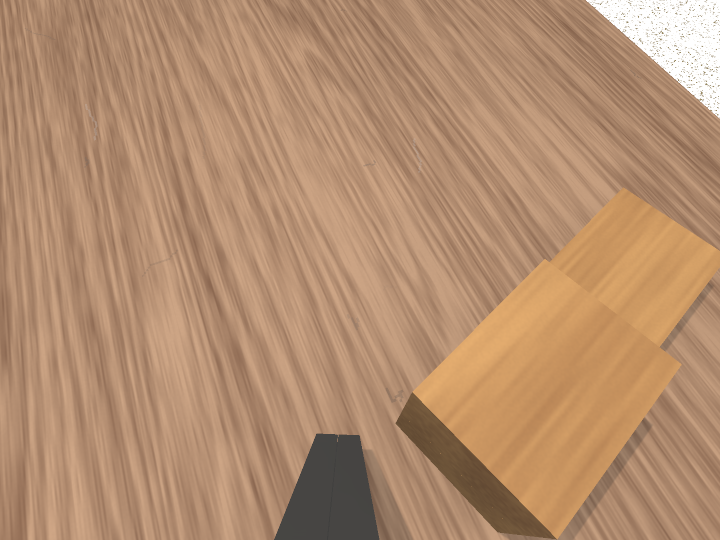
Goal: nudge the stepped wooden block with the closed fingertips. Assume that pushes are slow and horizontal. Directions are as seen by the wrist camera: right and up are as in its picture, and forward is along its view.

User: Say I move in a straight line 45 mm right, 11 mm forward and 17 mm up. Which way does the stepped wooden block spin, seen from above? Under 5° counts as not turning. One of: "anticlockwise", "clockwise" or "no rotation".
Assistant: no rotation
